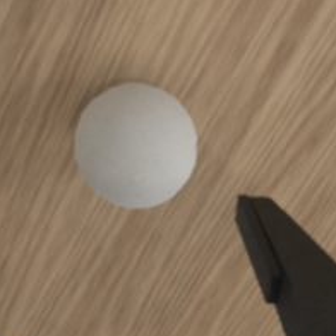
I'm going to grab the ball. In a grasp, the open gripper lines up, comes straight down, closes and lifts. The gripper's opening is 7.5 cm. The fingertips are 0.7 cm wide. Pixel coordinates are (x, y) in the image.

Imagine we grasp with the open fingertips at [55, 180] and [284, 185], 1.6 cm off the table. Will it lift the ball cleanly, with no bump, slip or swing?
No
